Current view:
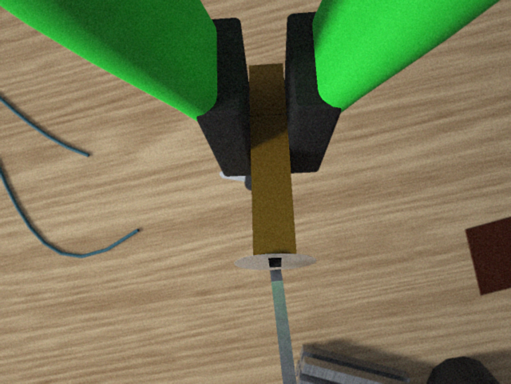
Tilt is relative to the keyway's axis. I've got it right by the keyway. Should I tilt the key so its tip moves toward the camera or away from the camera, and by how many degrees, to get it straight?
Tip toward the camera, 10°
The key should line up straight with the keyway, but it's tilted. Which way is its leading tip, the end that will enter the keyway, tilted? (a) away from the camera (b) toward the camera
a
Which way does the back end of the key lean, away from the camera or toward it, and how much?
Toward the camera, 10 degrees.
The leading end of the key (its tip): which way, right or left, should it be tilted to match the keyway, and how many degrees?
Right, 4°
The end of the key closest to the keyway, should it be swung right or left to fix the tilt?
It should be swung right.
